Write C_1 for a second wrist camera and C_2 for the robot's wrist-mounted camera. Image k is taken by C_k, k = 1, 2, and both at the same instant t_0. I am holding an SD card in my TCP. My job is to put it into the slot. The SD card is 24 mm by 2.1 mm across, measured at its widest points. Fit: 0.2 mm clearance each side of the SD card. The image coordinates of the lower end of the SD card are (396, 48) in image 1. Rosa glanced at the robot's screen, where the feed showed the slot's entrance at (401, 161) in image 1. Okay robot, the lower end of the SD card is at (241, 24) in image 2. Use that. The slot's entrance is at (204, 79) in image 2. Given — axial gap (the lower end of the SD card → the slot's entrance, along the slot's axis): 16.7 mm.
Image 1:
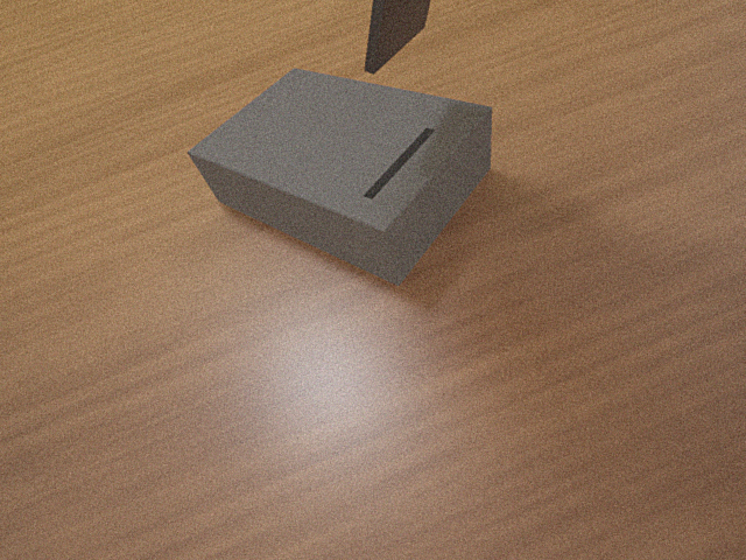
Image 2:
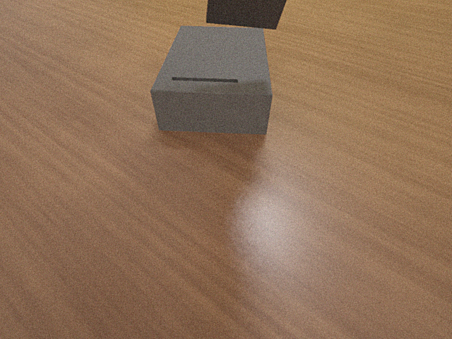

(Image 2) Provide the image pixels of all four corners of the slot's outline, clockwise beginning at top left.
(172, 77), (237, 79), (237, 82), (171, 80)

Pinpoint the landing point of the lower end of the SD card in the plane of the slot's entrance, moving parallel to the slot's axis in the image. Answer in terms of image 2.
(238, 72)

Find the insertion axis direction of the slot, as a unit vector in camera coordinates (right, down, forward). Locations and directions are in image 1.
[0.19, 0.59, 0.78]

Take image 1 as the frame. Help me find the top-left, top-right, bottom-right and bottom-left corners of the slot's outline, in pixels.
(426, 127), (435, 129), (372, 199), (362, 196)

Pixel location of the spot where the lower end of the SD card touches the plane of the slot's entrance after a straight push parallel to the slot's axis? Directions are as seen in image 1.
(407, 122)

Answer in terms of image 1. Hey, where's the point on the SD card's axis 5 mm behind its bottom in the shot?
(401, 22)

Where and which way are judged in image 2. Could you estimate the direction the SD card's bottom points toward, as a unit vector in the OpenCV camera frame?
[-0.16, 0.42, 0.89]

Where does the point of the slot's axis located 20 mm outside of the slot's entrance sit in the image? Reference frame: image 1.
(384, 69)

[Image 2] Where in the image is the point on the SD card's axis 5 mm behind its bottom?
(244, 10)

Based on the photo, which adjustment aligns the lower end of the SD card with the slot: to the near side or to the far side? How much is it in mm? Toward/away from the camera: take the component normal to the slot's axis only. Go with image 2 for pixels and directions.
5.9 mm to the near side

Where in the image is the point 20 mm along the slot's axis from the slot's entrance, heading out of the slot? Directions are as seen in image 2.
(201, 19)

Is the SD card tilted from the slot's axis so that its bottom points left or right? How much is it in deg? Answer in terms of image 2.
8° left

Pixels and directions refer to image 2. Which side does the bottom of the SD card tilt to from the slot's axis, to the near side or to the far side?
far side

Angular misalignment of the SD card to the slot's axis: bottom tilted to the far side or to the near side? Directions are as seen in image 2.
far side

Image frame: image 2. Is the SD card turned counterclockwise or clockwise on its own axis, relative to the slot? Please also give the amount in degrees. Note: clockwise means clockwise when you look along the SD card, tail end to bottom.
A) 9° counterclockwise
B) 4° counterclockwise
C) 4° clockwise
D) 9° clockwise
A

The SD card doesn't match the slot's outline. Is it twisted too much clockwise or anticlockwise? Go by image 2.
anticlockwise

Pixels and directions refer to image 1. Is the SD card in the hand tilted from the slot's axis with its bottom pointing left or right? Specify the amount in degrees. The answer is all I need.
19° left
